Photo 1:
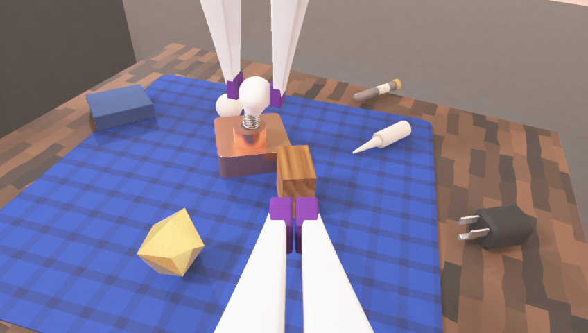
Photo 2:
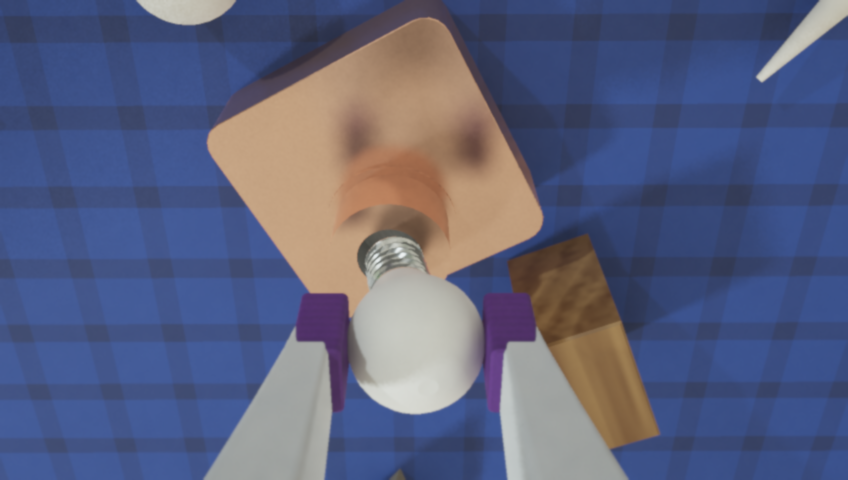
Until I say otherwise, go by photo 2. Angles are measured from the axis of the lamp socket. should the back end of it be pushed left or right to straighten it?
left
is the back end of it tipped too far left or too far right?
right
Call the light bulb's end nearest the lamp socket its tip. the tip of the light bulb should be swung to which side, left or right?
right
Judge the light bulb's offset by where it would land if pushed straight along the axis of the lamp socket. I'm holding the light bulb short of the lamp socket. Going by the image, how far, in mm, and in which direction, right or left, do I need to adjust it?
1.0 mm, left
